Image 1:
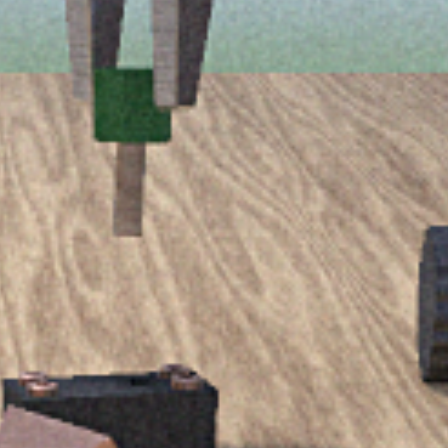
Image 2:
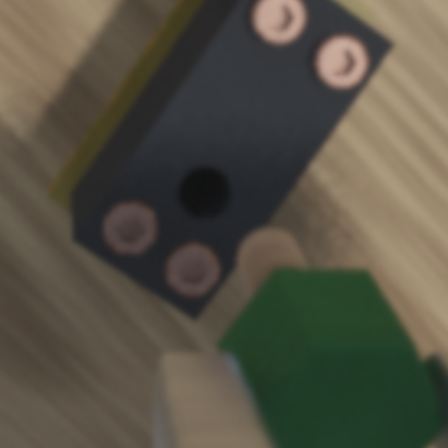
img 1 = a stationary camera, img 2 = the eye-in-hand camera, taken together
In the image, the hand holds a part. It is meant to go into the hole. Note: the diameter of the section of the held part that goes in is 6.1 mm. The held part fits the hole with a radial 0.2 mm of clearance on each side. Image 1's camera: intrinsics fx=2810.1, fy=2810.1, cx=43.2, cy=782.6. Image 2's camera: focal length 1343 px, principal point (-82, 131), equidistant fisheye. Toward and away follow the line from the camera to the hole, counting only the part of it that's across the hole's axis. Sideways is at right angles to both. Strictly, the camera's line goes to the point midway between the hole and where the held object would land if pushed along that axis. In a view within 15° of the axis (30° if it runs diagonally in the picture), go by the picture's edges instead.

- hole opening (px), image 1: (140, 382)
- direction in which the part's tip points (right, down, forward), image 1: [-0.04, 0.96, 0.27]
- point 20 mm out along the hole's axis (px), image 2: (225, 243)
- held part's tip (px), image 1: (127, 235)

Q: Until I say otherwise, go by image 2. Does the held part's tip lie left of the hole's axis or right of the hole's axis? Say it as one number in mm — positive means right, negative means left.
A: 3.4

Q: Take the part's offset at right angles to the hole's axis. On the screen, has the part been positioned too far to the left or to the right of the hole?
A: It has been positioned too far to the right.
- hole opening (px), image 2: (204, 193)
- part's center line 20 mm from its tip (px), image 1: (131, 135)
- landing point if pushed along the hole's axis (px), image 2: (229, 178)

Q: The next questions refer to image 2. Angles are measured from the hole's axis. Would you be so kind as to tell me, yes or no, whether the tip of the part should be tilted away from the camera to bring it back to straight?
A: Yes

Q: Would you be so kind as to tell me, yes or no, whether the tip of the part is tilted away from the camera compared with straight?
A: No
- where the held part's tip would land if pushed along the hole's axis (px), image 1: (124, 381)
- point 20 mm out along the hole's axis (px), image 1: (142, 286)
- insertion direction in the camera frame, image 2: [0.10, -0.21, 0.97]
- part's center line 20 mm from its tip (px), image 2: (312, 350)
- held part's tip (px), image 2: (267, 256)
